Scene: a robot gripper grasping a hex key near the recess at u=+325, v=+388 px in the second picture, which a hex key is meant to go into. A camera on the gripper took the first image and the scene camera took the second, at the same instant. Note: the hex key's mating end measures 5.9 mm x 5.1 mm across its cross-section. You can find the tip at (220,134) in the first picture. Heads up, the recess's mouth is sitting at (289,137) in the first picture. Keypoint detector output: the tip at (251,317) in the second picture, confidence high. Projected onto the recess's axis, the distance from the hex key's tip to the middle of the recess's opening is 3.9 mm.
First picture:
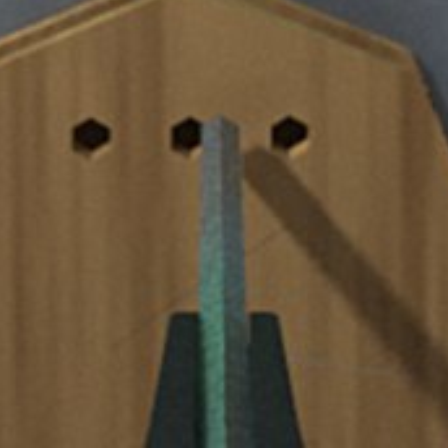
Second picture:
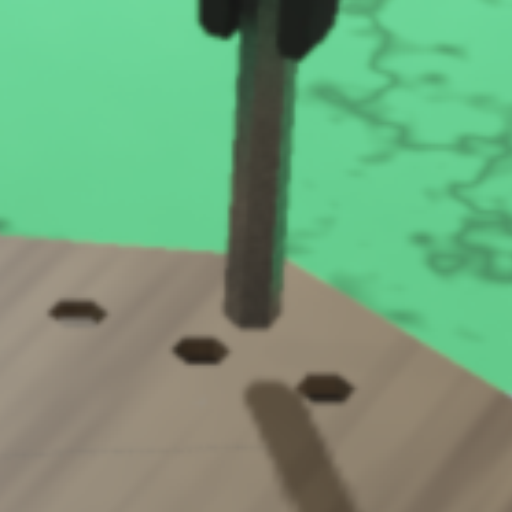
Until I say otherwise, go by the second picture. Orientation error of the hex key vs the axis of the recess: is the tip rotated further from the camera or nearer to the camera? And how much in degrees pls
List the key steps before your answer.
Tip at (251,317)
30 mm back along its center line: (267,65)
If it were straight, that would be at (272,56)
The difference has a component of 8.2 px nearer to the camera
At about 4.82 px/mm, that's 8.2 / 4.82 = 1.7 mm
Its back end leans asin(1.7 / 30) = 3° that way, so its tip points further from the camera
Answer: 3° further
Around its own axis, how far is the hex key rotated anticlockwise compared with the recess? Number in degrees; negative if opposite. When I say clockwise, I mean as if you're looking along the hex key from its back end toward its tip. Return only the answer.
-1
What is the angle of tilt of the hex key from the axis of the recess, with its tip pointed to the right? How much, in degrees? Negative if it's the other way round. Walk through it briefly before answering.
Tip at (251,317)
30 mm back along its center line: (267,65)
If it were straight, that would be at (272,56)
The difference has a component of 3.5 px to the left
At about 10.3 px/mm, that's 3.5 / 10.3 = 0.3 mm
Its back end leans asin(0.3 / 30) = 1° that way, so its tip points to the right
Answer: 1
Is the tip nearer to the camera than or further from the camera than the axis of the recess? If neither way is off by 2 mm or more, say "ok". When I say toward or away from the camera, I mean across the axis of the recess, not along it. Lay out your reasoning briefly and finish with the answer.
The second picture: tip at (251,317), recess at (325,388)
The first picture: tip at (220,134), recess at (289,137)
Let g be the gap along the axis, d the offset away from the second picture's camera, and s the offset to the right in the second picture
s ≈ -8.0 mm
In the second picture it looks 6.5 mm out along the axis: 0.84 g + 0.54 d + 0.01 s = 6.5
In the first picture it looks -1.2 mm out along the axis: 0.49 g - 0.84 d - 0.25 s = -1.2
Solving: g = 3.9 mm, d = 6.1 mm
Answer: further
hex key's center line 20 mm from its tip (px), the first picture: (221,237)
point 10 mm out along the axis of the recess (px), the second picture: (333,304)
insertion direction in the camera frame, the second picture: [-0.11, 0.86, 0.50]
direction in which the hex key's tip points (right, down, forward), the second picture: [-0.09, 0.83, 0.55]
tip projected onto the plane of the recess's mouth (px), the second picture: (249,349)
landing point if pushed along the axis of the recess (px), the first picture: (220,118)
